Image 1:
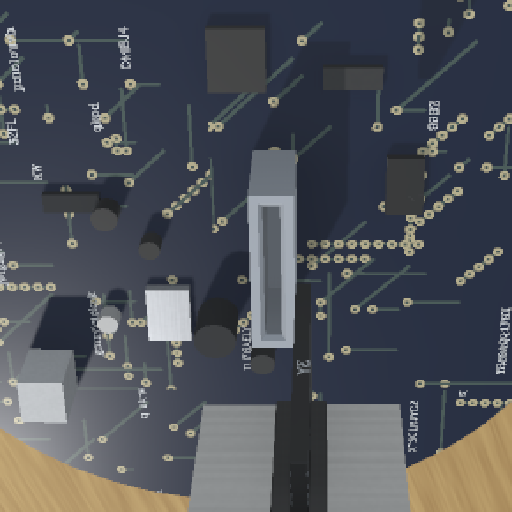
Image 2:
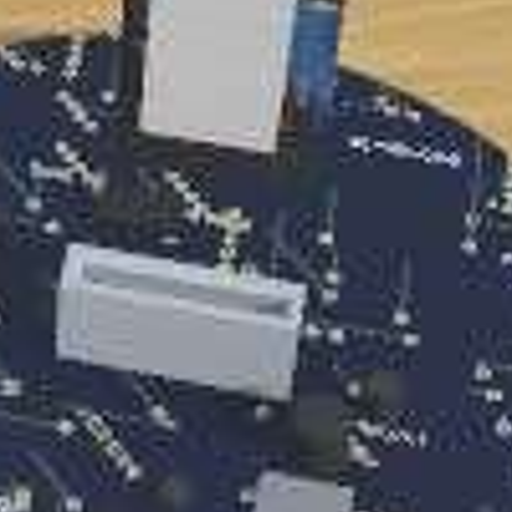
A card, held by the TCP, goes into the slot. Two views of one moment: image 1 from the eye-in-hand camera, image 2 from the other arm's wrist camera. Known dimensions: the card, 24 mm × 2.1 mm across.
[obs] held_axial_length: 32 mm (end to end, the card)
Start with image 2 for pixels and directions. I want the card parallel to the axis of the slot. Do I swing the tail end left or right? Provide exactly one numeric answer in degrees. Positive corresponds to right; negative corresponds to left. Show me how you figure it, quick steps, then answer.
Leading end at x=213, y=172
10 mm back along its center line: x=220, y=116
If it were straight, that would be at x=220, y=116
The difference has a component of 0.0 px right
At about 8.77 px/mm, that's 0.0 / 8.77 = 0.0 mm
Its tail end leans asin(0.0 / 10) = 0° that way
So: 0
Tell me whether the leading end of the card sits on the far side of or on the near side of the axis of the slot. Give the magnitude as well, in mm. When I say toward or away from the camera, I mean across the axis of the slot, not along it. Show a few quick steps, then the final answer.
Image 2: leading end at x=213, y=172, slot at x=182, y=285
Image 1: leading end at x=304, y=351, slot at x=272, y=274
Let g be the gap along the axis, d the offset away from image 2's camera, and s the offset to the right in image 2
s ≈ 2.2 mm
In image 2 it looks 13.6 mm out along the axis: 0.62 g + 0.78 d = 13.6
In image 1 it looks 5.4 mm across the axis (right is positive): 0.99 d + 0.14 s = 5.4
Solving: g = 15.5 mm, d = 5.1 mm
So: Far side, 5.1 mm
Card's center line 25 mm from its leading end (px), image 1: x=301, y=492
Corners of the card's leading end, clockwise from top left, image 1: x=295, y=282, x=310, y=282, x=312, y=415, x=298, y=415
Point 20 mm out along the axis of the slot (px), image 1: x=266, y=363
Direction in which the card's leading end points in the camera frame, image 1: [0.00, -0.40, 0.92]
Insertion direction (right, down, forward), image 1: [0.00, -0.40, 0.92]
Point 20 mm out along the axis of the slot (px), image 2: x=194, y=177
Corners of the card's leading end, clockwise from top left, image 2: x=114, y=149, x=317, y=183, x=315, y=196, x=111, y=162
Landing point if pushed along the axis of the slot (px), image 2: x=204, y=255
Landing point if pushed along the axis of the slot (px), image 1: x=305, y=284
